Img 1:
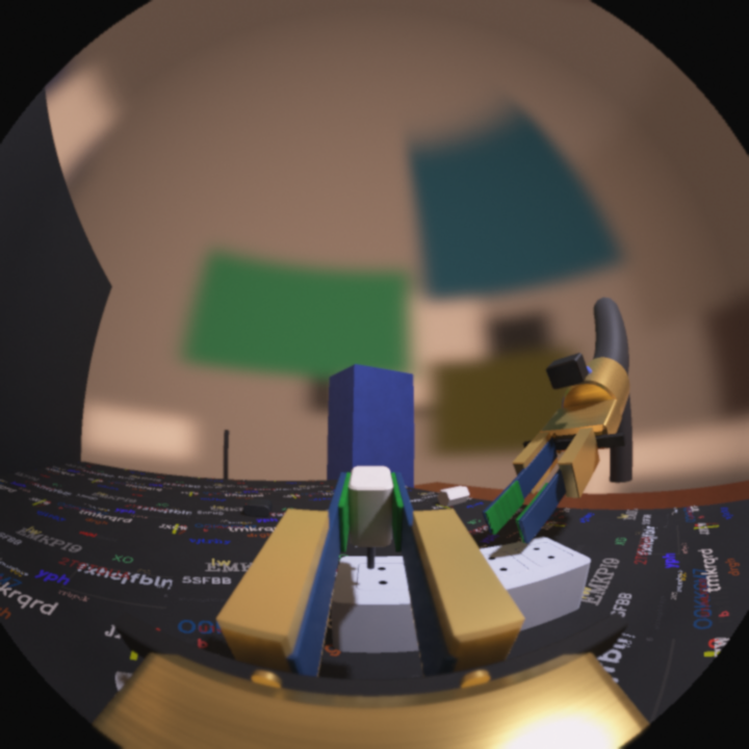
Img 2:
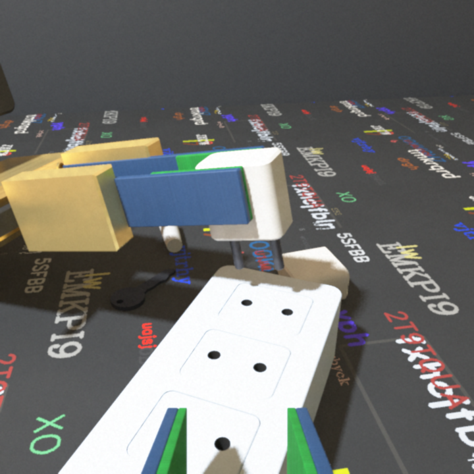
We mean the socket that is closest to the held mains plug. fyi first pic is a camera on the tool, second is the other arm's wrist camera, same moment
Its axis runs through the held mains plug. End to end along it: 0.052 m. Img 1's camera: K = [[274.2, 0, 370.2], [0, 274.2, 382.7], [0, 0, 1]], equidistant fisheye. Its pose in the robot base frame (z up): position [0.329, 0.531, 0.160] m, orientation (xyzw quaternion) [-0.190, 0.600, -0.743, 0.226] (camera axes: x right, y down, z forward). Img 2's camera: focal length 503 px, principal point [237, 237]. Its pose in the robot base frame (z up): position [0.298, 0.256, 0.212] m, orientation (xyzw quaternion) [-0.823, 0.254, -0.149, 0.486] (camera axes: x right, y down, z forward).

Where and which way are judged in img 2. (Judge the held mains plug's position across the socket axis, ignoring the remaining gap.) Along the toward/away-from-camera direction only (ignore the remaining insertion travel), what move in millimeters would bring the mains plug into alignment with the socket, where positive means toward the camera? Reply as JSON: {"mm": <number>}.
{"mm": 9}
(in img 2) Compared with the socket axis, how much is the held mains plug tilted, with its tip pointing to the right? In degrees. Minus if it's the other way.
11.2
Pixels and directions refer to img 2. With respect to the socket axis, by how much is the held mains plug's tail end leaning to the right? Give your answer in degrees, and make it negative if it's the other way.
-11.2
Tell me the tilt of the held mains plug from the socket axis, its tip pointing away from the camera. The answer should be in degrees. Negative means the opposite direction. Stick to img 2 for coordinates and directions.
-4.3
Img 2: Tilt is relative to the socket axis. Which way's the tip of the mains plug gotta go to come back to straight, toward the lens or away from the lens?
Away
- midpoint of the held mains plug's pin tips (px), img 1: [370, 557]
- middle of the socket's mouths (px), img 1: [382, 575]
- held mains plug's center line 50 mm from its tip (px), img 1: [370, 478]
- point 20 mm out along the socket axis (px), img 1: [383, 546]
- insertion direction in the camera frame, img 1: [-0.01, 0.98, -0.21]
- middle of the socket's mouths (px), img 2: [266, 307]
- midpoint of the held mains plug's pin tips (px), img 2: [259, 268]
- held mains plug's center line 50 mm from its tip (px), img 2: [238, 160]
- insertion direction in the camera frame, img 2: [0.00, 0.88, 0.48]
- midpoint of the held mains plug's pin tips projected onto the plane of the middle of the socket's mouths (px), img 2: [258, 295]
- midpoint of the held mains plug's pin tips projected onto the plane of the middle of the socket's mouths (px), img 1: [370, 580]
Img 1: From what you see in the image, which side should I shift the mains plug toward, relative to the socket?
The right
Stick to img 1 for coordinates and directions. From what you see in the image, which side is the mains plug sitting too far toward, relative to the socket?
The left
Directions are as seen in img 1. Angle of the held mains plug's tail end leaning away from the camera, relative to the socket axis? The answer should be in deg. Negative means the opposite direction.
-12.0
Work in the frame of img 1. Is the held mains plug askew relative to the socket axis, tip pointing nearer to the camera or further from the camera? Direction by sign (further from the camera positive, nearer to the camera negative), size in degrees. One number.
12.0
